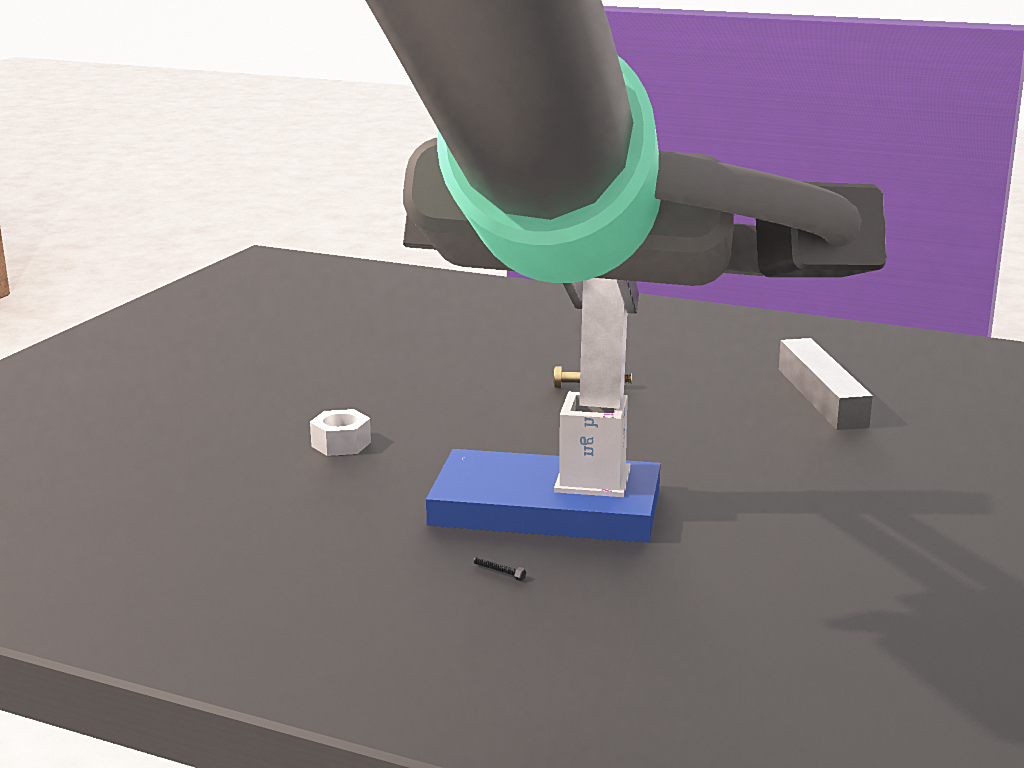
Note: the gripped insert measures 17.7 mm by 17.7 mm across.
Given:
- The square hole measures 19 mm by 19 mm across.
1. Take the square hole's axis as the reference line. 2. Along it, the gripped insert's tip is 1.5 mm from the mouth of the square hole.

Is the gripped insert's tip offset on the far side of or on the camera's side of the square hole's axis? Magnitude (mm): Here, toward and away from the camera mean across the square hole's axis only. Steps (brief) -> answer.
Lower end at (601, 399), square hole at (594, 404)
Gap along the axis ≈ 1.5 mm
Pushed straight in, it lands at (601, 402)
Its miss has a component of 2.0 px away from the camera
Scale that way ≈ 0.86 px/mm
Offset = 2.0 / 0.86 = 2.3 mm
Final answer: 2.3 mm to the far side
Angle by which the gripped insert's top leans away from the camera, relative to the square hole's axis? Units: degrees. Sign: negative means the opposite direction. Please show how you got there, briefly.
If it were straight, the gripped insert would be seen about 68° from end-on
It's seen about 67° from end-on
Its top leans 68 - 67 = 1° towards the camera, so its lower end points away from the camera
Final answer: -1
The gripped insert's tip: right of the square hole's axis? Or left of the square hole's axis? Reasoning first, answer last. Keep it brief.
Lower end at (601, 399), square hole at (594, 404)
Gap along the axis ≈ 1.5 mm
Pushed straight in, it lands at (601, 402)
Its miss has a component of 7.5 px right
Scale that way ≈ 2.27 px/mm
Offset = 7.5 / 2.27 = 3.3 mm
Final answer: Right
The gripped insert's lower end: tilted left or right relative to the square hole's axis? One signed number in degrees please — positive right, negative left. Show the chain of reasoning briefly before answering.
Lower end at (601, 399)
50 mm back along its center line: (605, 292)
If it were straight, that would be at (603, 291)
The difference has a component of 1.9 px right
At about 2.34 px/mm, that's 1.9 / 2.34 = 0.8 mm
Its top leans asin(0.8 / 50) = 1° that way, so its lower end points left
Final answer: -1
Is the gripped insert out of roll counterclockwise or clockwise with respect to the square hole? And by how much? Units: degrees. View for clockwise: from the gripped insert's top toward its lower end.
0°
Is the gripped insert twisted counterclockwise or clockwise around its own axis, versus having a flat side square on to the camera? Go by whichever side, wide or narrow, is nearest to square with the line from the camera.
Clockwise
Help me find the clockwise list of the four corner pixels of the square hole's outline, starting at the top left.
(575, 394), (618, 397), (613, 413), (570, 411)
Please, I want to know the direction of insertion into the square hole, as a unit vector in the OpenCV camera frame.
[0.00, 0.93, 0.37]
